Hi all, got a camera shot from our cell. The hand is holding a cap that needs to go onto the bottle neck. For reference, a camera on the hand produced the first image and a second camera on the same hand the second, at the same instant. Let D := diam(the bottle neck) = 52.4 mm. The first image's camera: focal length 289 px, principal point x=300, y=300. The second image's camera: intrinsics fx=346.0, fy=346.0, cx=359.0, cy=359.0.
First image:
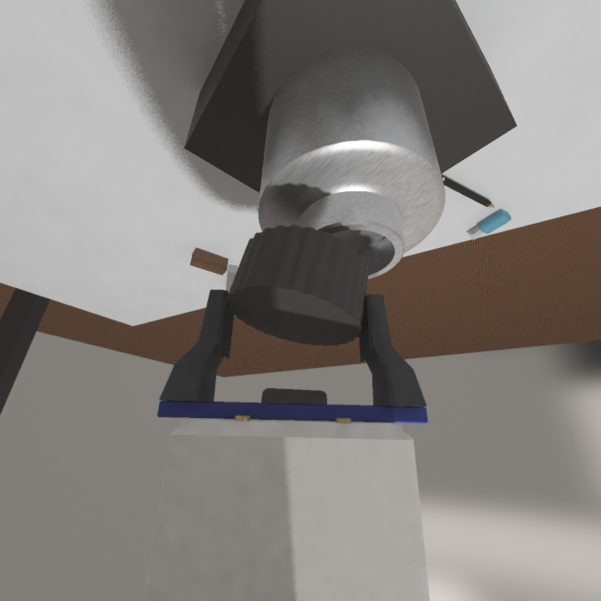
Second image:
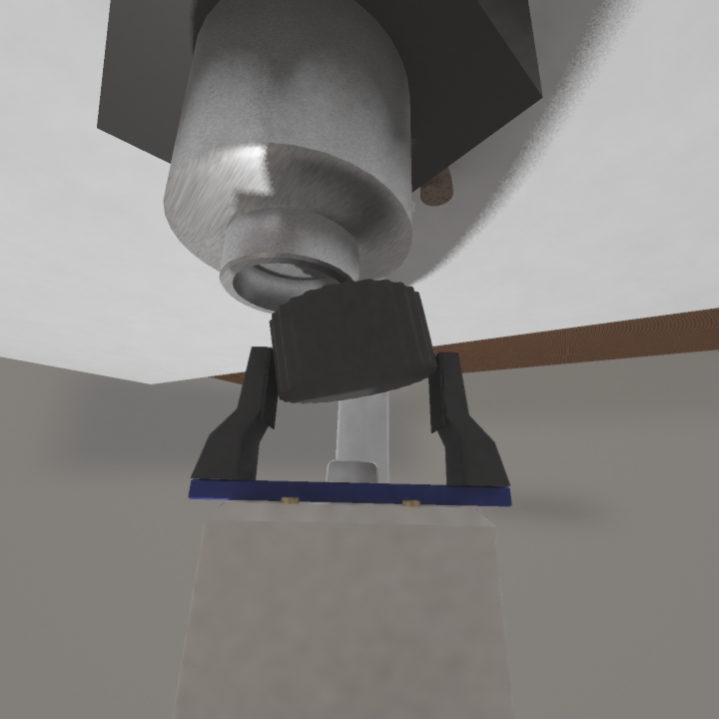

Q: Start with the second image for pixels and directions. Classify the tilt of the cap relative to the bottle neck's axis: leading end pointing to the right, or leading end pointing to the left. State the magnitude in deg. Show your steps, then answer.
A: Leading end at x=346, y=316
20 mm back along its center line: x=355, y=365
If it were straight, that would be at x=344, y=366
The difference has a component of 10.8 px to the right
At about 2.65 px/mm, that's 10.8 / 2.65 = 4.1 mm
Its tail end leans asin(4.1 / 20) = 12° that way, so its leading end points to the left
So: 12° left
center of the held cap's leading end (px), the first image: x=305, y=267
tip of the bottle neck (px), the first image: x=349, y=257
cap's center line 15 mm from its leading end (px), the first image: x=298, y=295
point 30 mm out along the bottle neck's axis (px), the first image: x=353, y=313
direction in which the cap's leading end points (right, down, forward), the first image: [0.22, -0.87, 0.43]
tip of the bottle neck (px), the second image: x=290, y=292
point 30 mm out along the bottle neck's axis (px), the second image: x=284, y=367
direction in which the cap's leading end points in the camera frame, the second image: [-0.18, -0.95, 0.25]
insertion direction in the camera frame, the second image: [0.02, -0.96, 0.27]
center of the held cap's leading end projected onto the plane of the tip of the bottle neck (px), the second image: x=347, y=297
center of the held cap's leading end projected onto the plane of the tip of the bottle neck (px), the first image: x=306, y=253
